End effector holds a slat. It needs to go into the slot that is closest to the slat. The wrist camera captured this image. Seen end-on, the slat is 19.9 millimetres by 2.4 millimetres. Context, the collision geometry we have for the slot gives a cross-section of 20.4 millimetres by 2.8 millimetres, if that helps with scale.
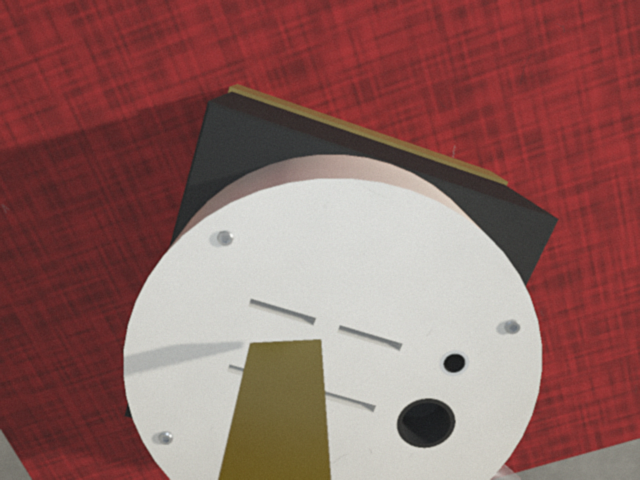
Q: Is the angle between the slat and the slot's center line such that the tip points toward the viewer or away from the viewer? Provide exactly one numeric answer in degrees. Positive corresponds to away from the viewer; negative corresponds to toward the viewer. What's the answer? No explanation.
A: +4
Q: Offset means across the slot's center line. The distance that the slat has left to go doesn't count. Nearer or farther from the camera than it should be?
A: farther
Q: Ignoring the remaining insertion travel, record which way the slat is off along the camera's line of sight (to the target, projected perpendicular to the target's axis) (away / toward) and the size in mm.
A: Away, 4.0 mm
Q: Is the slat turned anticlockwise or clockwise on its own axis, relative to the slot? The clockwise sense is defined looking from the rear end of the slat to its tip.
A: anticlockwise
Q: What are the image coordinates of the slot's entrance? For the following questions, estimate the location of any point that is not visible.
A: (282, 312)
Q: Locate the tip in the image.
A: (285, 344)
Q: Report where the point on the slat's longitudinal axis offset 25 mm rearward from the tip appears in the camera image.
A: (282, 389)
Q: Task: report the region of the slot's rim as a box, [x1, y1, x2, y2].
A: [248, 298, 316, 325]
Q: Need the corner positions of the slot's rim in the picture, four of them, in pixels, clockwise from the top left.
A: (250, 298), (316, 317), (313, 325), (248, 306)
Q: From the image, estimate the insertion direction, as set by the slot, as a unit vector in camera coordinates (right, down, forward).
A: [-0.01, -0.31, 0.95]
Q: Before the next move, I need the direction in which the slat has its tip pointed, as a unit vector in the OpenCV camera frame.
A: [-0.02, -0.24, 0.97]
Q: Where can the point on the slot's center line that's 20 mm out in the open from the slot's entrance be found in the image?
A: (278, 345)
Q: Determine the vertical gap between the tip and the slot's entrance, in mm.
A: 11.8
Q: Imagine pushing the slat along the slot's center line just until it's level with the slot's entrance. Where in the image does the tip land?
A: (287, 324)
